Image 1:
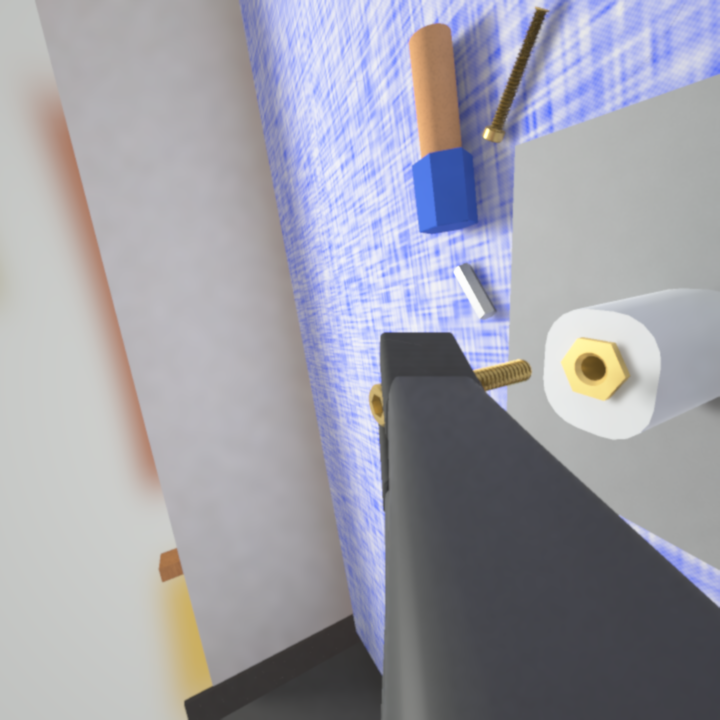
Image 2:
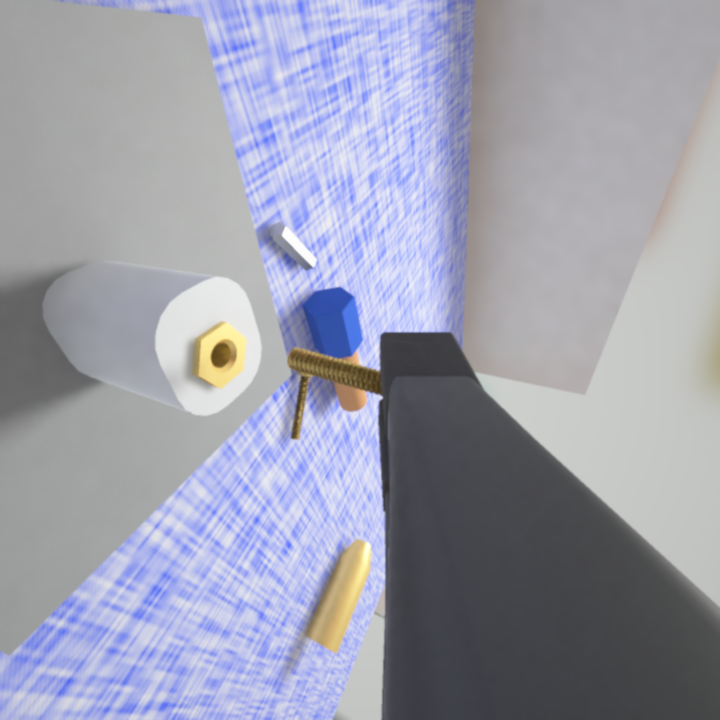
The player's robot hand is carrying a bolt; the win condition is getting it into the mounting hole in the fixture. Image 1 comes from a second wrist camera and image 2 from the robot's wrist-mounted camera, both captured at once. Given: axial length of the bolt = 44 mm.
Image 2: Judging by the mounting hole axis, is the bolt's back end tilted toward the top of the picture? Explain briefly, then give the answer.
Tip at x=293, y=358
20 mm back along its center line: x=362, y=377
If it were straight, that would be at x=362, y=374
The difference has a component of 3.0 px toward the bottom of the picture
At about 4.24 px/mm, that's 3.0 / 4.24 = 0.7 mm
Its back end leans asin(0.7 / 20) = 2° that way, so its tip points toward the top of the picture
Answer: No
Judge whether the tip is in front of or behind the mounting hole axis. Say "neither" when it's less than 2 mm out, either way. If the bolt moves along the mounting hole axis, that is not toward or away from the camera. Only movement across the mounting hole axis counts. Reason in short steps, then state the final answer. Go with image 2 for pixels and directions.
Image 2: tip at x=293, y=358, mounting hole at x=224, y=356
Image 1: tip at x=523, y=370, mounting hole at x=590, y=369
Let g be the gap along the axis, d the offset away from image 2's camera, and s the offset downward in image 2
s ≈ -3.8 mm
In image 2 it looks 16.2 mm out along the axis: 0.72 g + 0.7 d + 0.02 s = 16.2
In image 1 it looks -5.1 mm across the axis (down is positive): -0.96 d - 0.28 s = -5.1
Solving: g = 16.4 mm, d = 6.4 mm
Answer: Behind
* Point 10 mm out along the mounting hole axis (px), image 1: x=564, y=377
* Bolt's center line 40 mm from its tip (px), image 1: x=391, y=402
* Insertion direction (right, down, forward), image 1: [0.89, -0.21, 0.40]
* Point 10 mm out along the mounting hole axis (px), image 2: x=254, y=364
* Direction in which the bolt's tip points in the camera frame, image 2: [-0.89, -0.24, 0.39]
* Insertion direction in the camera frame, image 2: [-0.89, -0.21, 0.40]
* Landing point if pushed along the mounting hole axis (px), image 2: x=244, y=346
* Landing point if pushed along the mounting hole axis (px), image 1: x=565, y=357
